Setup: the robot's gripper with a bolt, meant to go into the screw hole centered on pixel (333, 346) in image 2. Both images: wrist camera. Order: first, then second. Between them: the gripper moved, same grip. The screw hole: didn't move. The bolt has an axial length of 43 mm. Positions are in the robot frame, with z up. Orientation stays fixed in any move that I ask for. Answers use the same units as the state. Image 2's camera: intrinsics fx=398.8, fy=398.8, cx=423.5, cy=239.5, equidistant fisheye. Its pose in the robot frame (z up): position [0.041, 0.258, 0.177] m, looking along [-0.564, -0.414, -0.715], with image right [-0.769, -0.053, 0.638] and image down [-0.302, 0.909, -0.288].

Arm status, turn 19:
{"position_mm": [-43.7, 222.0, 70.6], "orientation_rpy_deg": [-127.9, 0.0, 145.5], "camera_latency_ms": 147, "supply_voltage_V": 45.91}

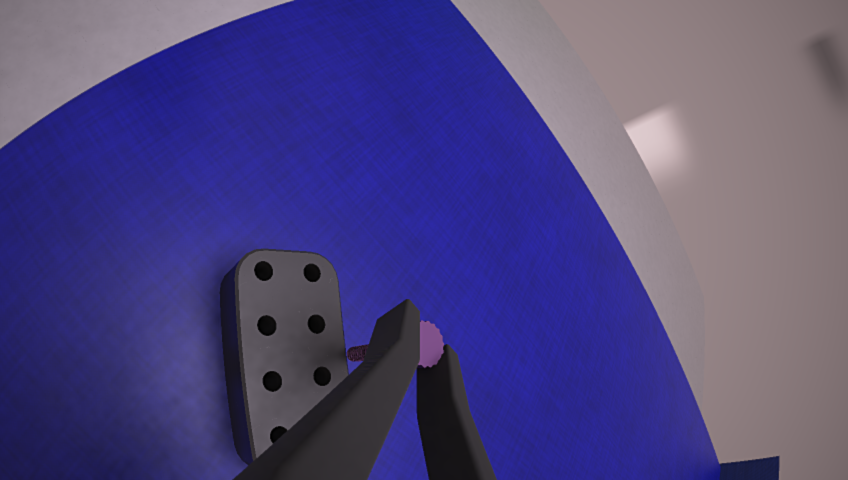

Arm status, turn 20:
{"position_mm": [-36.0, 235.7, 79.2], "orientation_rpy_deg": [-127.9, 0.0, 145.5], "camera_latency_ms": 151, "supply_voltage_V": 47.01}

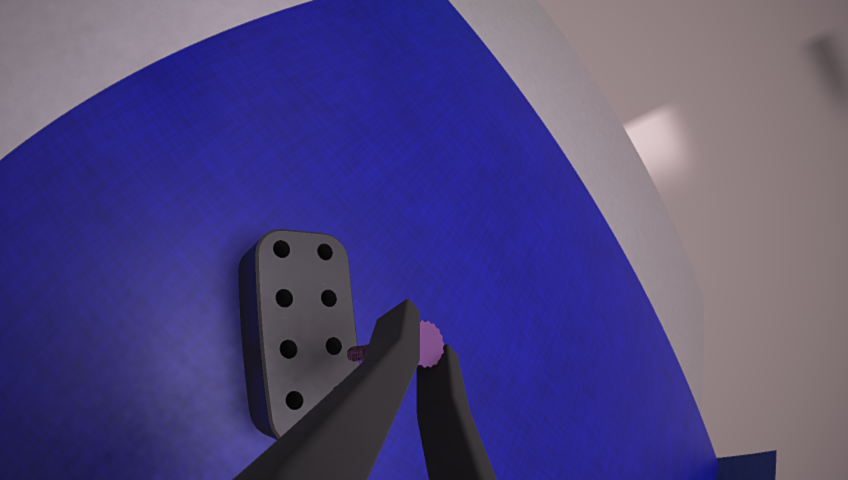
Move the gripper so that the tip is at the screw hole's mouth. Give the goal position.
[-33.6, 232.0, 66.7]
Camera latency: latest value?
151 ms
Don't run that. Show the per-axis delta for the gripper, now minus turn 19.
[7.7, 13.7, 8.6]
